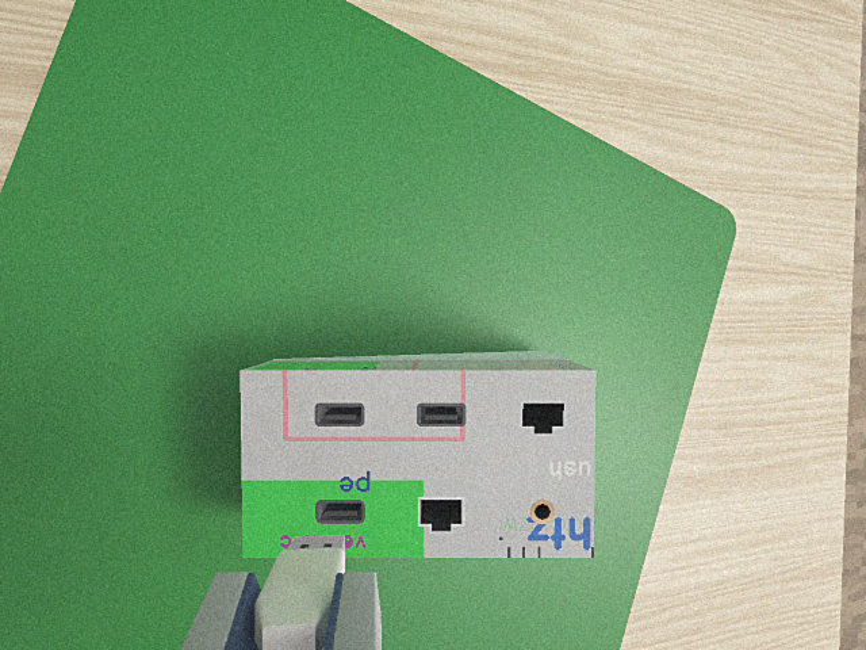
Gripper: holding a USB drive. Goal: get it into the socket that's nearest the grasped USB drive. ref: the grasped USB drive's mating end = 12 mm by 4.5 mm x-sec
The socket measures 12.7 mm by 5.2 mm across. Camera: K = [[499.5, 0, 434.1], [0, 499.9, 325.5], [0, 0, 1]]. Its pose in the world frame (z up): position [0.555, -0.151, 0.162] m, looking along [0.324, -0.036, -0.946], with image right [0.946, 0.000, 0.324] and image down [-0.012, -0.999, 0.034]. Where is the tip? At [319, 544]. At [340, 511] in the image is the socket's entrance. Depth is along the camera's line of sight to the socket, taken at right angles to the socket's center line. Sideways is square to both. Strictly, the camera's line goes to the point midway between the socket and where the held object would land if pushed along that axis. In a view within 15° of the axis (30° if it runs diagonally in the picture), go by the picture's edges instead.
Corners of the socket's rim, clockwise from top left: [318, 503], [361, 503], [361, 520], [318, 520]
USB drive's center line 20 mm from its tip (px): [305, 588]
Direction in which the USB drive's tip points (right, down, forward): [-0.09, 0.00, 1.00]
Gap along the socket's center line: 26.8 mm
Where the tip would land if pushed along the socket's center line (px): [340, 501]
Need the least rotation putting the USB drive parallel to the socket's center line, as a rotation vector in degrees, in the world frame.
[2, -5, 1]
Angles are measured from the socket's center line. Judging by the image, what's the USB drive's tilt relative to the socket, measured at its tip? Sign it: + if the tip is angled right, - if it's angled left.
-4°
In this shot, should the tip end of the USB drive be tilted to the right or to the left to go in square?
It should be tilted to the right.
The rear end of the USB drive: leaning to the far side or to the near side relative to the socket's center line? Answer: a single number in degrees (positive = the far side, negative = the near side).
-4
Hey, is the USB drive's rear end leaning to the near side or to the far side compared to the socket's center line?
Near side
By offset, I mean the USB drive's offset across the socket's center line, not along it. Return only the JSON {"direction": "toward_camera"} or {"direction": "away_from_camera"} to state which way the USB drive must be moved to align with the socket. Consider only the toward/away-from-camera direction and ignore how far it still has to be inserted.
{"direction": "away_from_camera"}
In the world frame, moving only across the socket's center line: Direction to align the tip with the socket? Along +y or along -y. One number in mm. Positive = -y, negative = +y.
3.0
